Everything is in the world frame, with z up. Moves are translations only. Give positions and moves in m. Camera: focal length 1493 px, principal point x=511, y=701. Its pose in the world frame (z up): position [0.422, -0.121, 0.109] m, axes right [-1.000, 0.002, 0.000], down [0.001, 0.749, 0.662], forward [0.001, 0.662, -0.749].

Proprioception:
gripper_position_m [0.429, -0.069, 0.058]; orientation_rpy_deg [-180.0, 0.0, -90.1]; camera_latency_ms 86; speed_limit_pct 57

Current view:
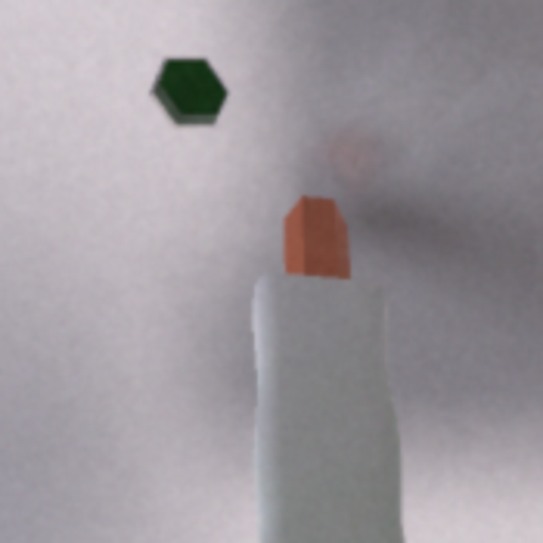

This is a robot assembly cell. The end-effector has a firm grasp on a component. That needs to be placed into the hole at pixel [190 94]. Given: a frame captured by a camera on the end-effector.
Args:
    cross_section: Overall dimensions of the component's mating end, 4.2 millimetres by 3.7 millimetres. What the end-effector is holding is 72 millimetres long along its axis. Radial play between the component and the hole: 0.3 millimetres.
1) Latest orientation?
[-180.0, 0.0, -90.1]
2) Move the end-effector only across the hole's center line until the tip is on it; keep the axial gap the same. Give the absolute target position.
[0.437, -0.076, 0.058]
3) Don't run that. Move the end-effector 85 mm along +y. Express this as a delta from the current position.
[0.000, 0.085, 0.000]
